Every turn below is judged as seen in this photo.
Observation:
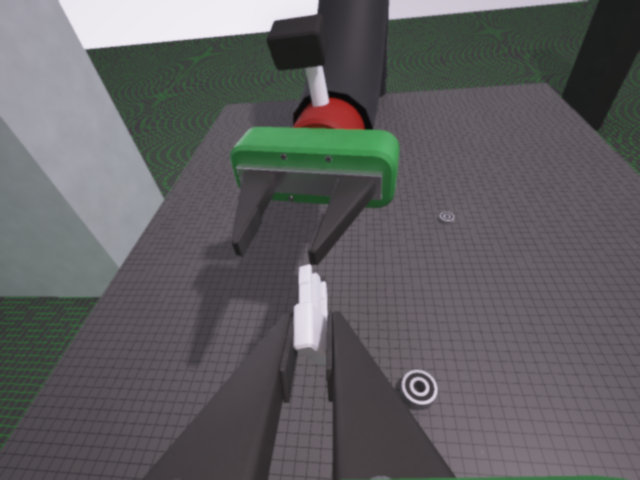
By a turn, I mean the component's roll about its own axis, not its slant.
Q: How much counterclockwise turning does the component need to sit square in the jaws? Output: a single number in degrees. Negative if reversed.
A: -20
